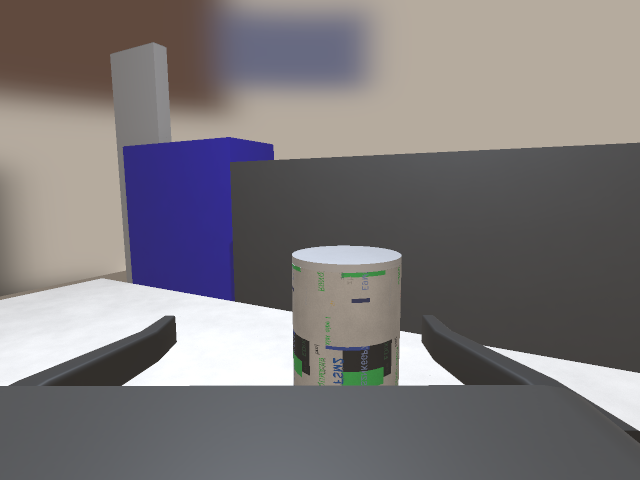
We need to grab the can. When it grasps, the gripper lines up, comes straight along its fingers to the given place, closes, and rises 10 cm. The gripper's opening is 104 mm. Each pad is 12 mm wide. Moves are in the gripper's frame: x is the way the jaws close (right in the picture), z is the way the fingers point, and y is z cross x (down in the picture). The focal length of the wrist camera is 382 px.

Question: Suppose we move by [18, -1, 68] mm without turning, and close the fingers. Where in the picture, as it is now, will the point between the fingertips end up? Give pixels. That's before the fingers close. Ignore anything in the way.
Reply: [335, 285]

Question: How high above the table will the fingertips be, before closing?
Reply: 97 mm

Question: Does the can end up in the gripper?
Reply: No.

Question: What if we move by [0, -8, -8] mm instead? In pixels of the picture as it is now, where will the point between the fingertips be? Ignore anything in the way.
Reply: [297, 318]

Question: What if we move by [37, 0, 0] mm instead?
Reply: [385, 329]

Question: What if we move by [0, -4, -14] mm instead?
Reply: [296, 333]

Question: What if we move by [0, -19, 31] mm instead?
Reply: [301, 269]

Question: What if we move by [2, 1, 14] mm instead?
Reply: [303, 319]

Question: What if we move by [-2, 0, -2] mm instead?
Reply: [292, 331]

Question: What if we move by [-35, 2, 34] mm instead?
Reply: [234, 308]

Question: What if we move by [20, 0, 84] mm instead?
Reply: [337, 281]
